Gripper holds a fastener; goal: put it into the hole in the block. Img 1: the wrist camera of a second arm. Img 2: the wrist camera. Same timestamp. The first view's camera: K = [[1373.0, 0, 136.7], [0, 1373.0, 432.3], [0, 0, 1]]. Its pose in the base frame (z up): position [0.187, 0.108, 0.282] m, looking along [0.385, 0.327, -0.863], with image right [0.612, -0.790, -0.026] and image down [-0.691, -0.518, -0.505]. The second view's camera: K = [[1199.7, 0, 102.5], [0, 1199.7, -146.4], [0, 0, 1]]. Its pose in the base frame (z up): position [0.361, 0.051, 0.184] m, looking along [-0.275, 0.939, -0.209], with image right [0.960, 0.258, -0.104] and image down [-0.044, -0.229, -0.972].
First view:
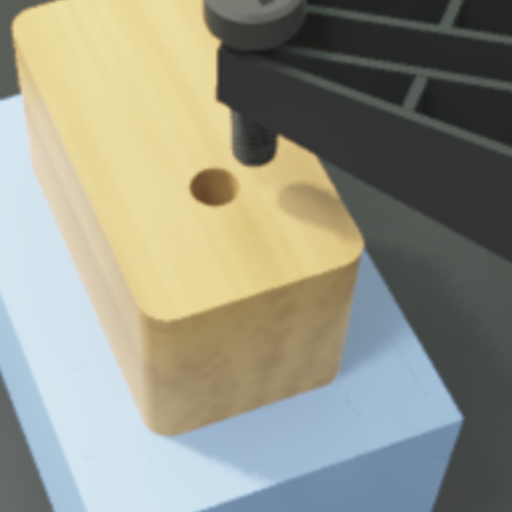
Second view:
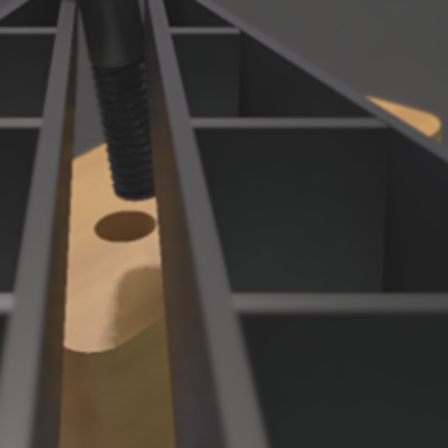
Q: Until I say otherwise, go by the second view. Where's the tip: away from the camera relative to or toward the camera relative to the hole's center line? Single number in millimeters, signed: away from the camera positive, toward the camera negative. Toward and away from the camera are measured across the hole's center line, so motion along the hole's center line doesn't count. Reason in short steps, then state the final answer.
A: The second view: tip at (142, 188), hole at (125, 226)
The first view: tip at (254, 150), hole at (214, 187)
Let g be the gap along the axis, d the offset away from the second view's camera, and s the offset to the right in the second view
s ≈ 2.9 mm
In the second view it looks 4.5 mm out along the axis: 0.87 g + 0.49 d = 4.5
In the first view it looks 6.5 mm across the axis (right is positive): -0.95 d + 0.31 s = 6.5
Solving: g = 8.5 mm, d = -5.9 mm
Answer: -5.9
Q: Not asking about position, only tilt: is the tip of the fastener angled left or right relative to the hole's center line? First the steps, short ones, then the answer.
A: Tip at (142, 188)
20 mm back along its center line: (116, 46)
If it were straight, that would be at (127, 46)
The difference has a component of 10.6 px left
At about 7.74 px/mm, that's 10.6 / 7.74 = 1.4 mm
Its back end leans asin(1.4 / 20) = 4° that way, so its tip points right
Answer: Right
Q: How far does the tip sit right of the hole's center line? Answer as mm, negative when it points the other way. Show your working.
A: Tip at (142, 188), hole at (125, 226)
Gap along the axis ≈ 8.5 mm
Pushed straight in, it lands at (148, 246)
Its miss has a component of 21.2 px right
Scale that way ≈ 7.34 px/mm
Offset = 21.2 / 7.34 = 2.9 mm
Answer: 2.9
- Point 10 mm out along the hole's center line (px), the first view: (215, 147)
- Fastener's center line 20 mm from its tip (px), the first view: (254, 67)
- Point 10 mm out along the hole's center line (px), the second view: (117, 159)
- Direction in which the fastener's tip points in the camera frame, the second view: [0.17, 0.97, 0.18]
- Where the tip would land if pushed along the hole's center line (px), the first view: (252, 183)
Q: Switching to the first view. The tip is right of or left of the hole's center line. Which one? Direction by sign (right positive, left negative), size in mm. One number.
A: 6.5
